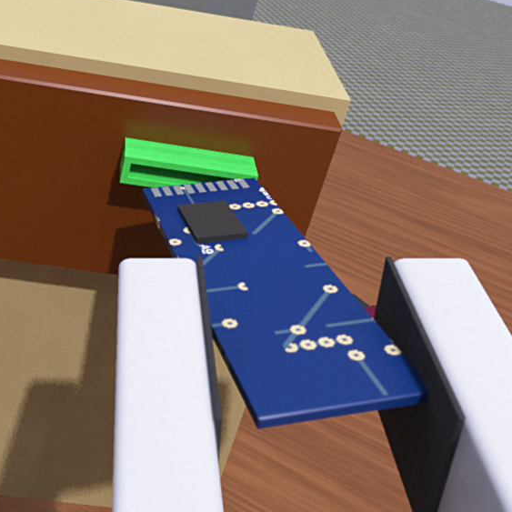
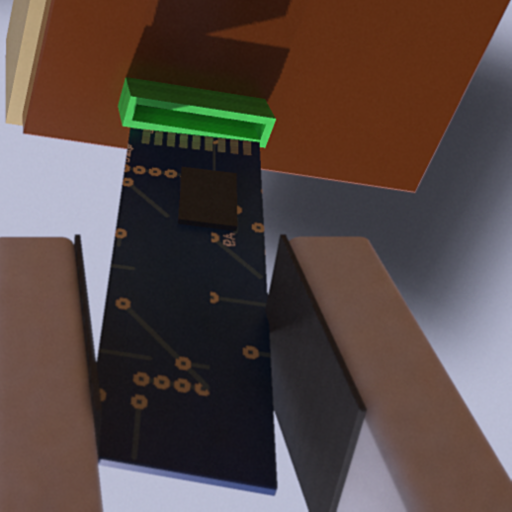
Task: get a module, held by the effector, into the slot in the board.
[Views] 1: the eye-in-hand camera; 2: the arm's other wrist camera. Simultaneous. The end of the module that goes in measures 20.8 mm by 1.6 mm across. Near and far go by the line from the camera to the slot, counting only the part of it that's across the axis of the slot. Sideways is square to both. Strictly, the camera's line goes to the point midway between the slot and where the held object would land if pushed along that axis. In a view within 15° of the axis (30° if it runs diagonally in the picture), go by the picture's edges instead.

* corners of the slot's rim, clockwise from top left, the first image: (130, 163), (249, 181), (245, 195), (128, 177)
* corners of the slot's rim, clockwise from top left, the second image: (136, 104), (266, 124), (260, 140), (131, 120)
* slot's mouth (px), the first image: (188, 179)
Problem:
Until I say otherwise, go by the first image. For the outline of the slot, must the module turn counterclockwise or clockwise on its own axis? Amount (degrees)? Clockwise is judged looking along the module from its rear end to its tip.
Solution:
10° clockwise
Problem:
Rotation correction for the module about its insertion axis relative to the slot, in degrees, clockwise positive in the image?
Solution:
+10
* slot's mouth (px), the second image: (199, 122)
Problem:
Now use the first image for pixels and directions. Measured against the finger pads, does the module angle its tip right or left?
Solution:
left
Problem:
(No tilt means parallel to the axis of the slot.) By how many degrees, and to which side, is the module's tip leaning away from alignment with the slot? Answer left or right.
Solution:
12 degrees, left
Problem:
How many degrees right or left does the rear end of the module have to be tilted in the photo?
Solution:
12° left.
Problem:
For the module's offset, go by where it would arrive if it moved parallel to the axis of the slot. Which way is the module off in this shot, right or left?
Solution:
It's off to the right.
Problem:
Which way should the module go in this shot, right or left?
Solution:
It should go left.
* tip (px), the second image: (193, 137)
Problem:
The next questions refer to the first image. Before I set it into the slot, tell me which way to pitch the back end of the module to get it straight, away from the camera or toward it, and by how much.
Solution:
Away from the camera by 6°
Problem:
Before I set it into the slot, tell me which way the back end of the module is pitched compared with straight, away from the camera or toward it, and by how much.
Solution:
Toward the camera by 6°
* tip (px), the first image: (198, 186)
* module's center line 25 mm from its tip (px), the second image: (188, 245)
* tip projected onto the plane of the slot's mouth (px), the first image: (197, 175)
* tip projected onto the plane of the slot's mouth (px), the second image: (189, 126)
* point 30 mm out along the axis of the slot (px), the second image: (241, 231)
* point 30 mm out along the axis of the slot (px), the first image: (200, 283)
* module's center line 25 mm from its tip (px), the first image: (243, 254)
